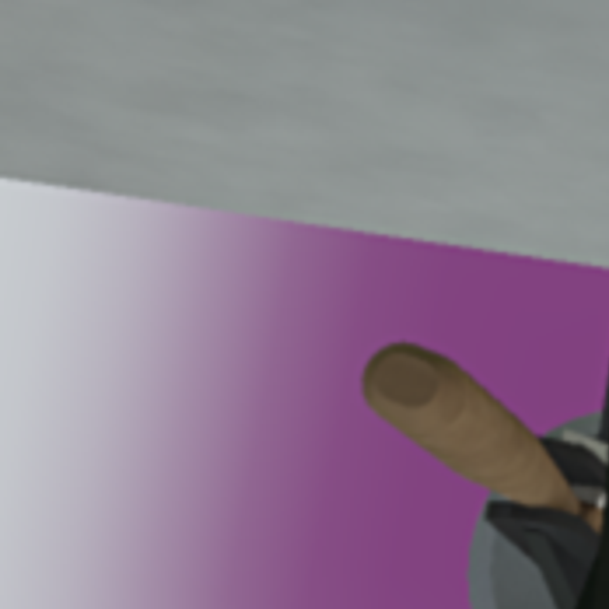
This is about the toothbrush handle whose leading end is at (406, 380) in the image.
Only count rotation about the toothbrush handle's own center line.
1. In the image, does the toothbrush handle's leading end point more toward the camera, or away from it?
toward
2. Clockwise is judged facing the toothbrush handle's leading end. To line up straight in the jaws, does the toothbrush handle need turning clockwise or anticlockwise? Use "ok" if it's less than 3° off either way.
anticlockwise
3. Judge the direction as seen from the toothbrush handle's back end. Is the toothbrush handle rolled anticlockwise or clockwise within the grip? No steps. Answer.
anticlockwise
